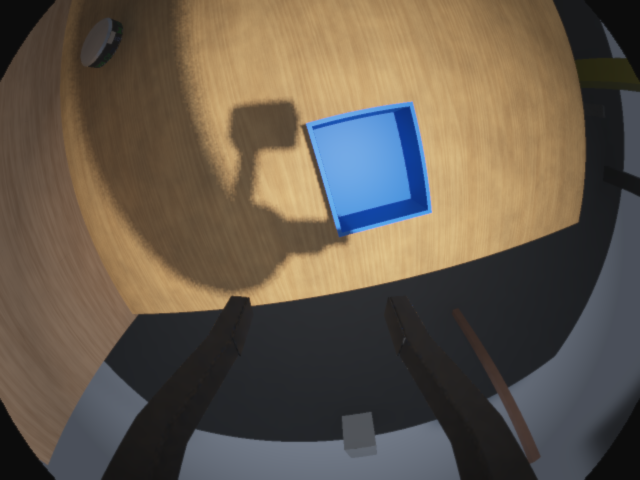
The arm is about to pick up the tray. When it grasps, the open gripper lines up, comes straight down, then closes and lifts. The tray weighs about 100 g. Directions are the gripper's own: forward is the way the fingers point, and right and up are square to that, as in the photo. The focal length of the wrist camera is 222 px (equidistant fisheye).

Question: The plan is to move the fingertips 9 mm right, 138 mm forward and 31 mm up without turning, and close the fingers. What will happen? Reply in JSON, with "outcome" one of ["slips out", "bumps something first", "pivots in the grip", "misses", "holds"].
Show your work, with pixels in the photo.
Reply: Open fingertips: [293, 188] and [360, 188]
Their height above the table: 30 mm
Way in: clear.
The fingers overlap it by 21 mm from their tips.
Width at the pads: 6 mm
Once gripped, the pads press on it head-on.
Weight: about 100 g
Center of mass: [369, 165], 49 mm horizontally from the middle of where it's gripped
The pads can hold that.
Answer: {"outcome": "holds"}
